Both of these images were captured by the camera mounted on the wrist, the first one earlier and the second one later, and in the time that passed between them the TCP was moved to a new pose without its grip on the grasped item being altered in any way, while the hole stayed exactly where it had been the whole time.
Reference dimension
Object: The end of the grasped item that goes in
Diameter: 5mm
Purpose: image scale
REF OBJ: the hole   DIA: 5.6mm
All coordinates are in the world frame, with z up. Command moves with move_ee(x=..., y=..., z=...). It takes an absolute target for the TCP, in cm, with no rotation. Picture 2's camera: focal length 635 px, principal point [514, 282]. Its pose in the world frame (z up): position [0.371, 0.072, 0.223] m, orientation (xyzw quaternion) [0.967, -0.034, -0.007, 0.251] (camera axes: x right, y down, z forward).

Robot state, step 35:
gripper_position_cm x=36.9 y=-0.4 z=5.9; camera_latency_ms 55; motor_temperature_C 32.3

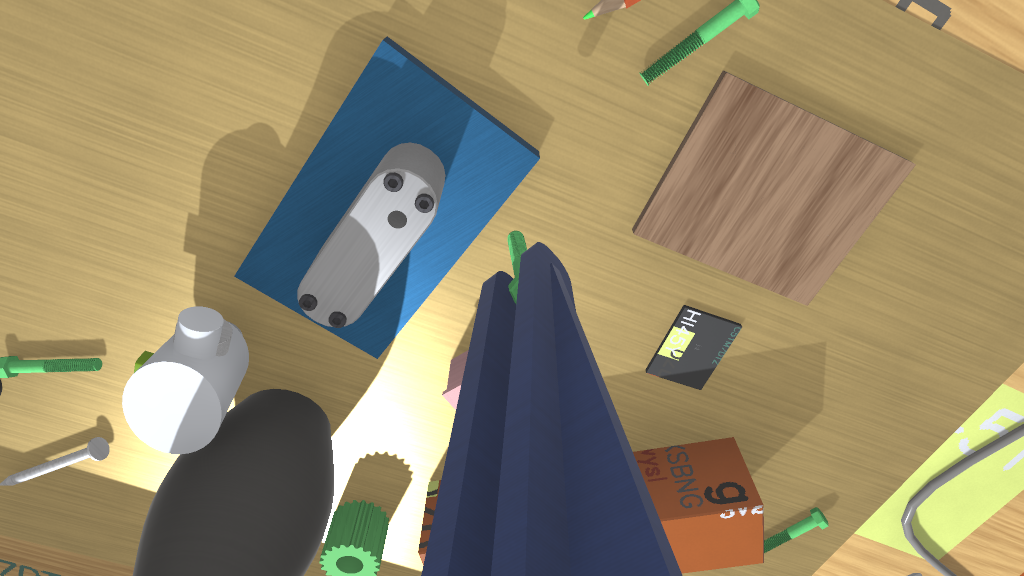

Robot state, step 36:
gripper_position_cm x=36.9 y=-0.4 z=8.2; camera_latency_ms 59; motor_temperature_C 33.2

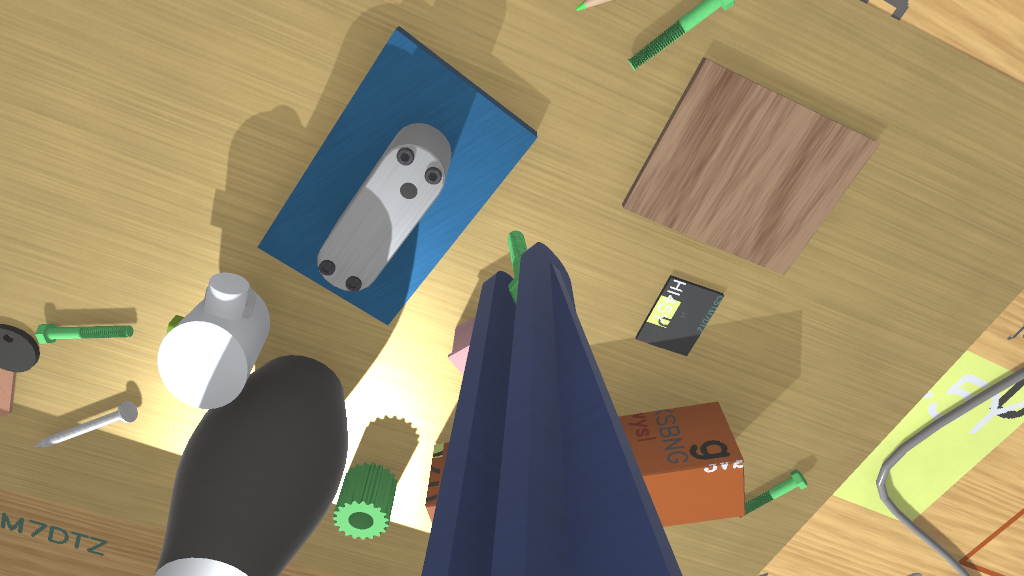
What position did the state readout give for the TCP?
x=36.9 y=-0.4 z=8.2
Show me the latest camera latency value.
59 ms
